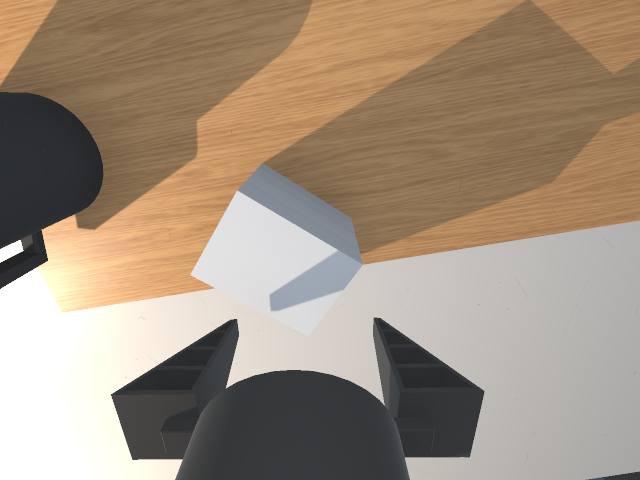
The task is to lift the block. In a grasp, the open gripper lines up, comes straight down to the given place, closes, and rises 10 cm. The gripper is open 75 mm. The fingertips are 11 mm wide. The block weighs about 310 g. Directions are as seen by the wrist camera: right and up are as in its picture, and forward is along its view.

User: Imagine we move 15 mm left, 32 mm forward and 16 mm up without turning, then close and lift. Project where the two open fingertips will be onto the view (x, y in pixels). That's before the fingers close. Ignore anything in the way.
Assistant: [226, 290] and [342, 288]

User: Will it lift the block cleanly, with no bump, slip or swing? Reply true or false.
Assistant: false

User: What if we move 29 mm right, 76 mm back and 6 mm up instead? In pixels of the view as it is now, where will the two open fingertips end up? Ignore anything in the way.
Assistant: [270, 366] and [495, 364]

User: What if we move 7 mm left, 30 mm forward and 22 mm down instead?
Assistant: [238, 349] and [355, 348]

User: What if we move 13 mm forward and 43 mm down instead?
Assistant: [244, 393] and [370, 392]

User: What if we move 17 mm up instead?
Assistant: [238, 296] and [373, 295]

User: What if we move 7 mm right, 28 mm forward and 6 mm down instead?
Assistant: [259, 324] and [377, 323]

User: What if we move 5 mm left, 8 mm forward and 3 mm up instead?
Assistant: [233, 318] and [362, 317]

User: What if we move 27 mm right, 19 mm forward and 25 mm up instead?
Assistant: [289, 279] and [412, 277]

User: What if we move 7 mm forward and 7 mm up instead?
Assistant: [241, 312] and [371, 311]
